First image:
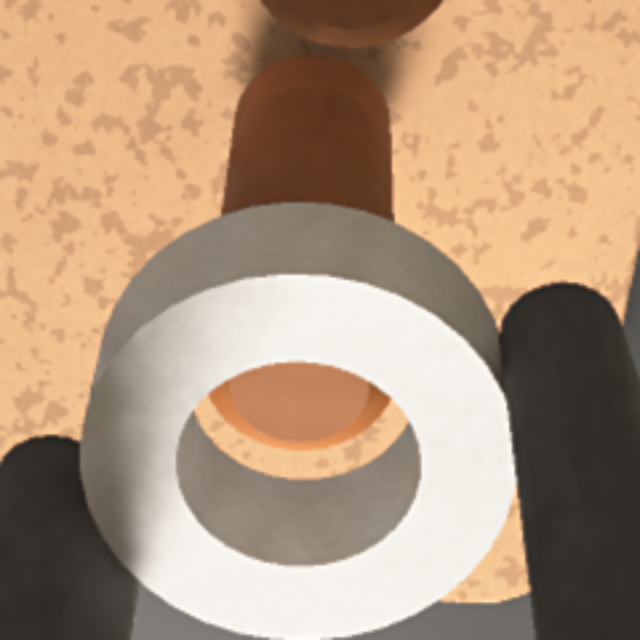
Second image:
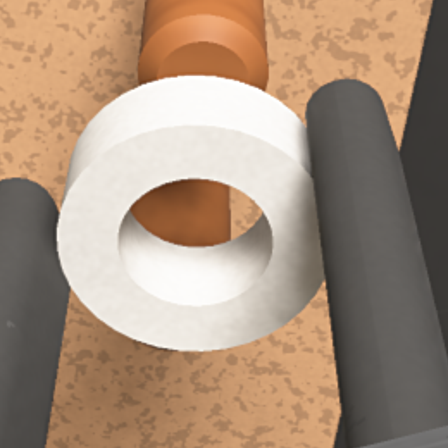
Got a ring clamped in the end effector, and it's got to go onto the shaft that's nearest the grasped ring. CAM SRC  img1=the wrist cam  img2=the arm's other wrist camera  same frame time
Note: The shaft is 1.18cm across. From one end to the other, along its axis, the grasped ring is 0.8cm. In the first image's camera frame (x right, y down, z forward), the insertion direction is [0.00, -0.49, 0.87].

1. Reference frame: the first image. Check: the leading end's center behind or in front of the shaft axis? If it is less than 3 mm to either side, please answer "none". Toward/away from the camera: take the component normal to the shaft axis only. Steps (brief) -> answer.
The first image: leading end at (302, 383), shaft at (299, 383)
The second image: leading end at (196, 188), shaft at (203, 83)
Let g be the gap along the axis, d the offset away from the first image's camera, and s the offset to the right in the first image
s ≈ 0.2 mm
In the first image it looks 0.0 mm out along the axis: 0.52 g + 0.85 d = 0.0
In the second image it looks 8.9 mm out along the axis: 0.48 g - 0.88 d - 0.03 s = 8.9
Solving: g = 8.7 mm, d = -5.4 mm
So: In front
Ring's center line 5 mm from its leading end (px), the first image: (300, 434)
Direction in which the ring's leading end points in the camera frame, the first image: [0.00, -0.49, 0.87]
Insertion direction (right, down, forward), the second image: [0.00, -0.49, 0.87]
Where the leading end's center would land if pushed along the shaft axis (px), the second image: (197, 134)
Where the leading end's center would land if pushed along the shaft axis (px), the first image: (306, 304)
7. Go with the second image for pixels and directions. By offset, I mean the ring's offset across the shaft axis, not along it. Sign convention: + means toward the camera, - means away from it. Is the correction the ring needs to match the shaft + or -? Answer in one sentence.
The correction is +.
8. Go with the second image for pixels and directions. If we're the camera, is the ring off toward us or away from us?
away from us
